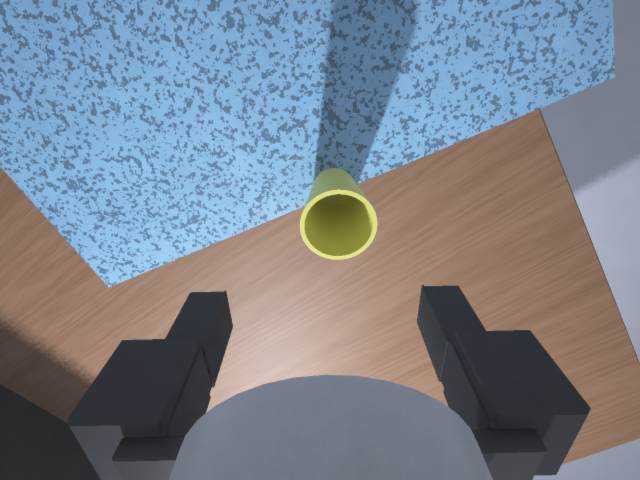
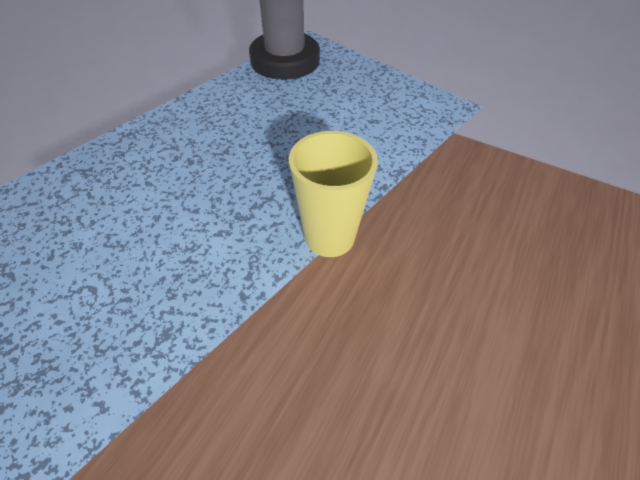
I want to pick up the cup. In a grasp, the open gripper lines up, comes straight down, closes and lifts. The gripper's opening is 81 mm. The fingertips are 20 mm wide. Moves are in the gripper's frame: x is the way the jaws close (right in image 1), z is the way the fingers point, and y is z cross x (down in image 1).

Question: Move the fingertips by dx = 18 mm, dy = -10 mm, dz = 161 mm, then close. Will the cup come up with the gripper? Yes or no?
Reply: No
